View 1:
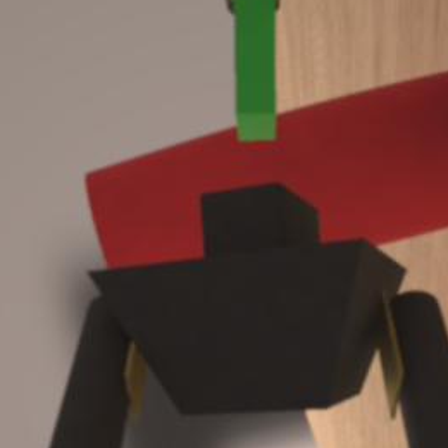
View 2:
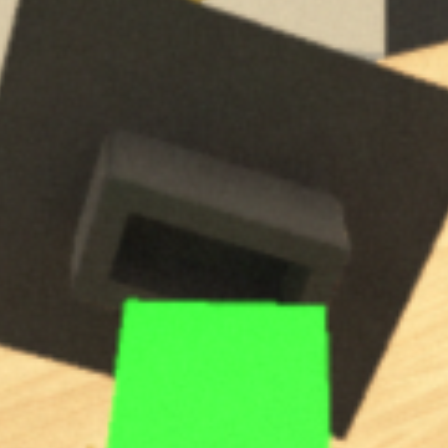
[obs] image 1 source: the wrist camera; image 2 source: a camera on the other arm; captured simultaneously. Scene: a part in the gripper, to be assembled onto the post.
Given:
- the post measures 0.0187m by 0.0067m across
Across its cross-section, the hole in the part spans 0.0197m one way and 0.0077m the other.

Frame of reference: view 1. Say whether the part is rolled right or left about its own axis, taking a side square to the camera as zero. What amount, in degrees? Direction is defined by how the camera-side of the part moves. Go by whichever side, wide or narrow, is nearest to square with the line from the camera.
Left, 17.5°
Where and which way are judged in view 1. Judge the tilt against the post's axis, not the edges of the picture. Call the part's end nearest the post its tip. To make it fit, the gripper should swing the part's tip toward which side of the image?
Right
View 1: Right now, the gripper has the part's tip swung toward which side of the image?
Left
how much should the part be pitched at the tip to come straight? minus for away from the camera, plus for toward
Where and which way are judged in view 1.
+3.9°
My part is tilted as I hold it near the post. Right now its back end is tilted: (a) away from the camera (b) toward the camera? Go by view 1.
b
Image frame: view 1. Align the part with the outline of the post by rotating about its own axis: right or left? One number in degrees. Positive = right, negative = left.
18.2
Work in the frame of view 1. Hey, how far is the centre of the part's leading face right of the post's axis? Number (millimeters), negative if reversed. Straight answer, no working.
1.1
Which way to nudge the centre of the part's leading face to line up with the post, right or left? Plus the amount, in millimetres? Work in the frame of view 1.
Left, 1.1 mm
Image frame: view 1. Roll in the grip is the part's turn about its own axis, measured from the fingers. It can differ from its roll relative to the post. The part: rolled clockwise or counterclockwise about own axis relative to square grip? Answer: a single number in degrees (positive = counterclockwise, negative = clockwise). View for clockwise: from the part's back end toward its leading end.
18.3
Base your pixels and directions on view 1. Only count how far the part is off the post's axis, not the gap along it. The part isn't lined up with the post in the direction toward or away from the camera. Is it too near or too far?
Too near
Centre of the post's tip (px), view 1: (256, 127)
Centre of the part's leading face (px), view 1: (263, 201)
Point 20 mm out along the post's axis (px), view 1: (257, 242)
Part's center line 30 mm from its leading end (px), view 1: (275, 370)
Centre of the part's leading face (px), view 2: (210, 273)
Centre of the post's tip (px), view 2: (224, 334)
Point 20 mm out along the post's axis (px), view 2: (230, 230)
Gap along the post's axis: 13.1 mm
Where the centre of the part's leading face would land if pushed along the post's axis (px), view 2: (205, 344)
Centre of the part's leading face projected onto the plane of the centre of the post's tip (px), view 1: (262, 125)
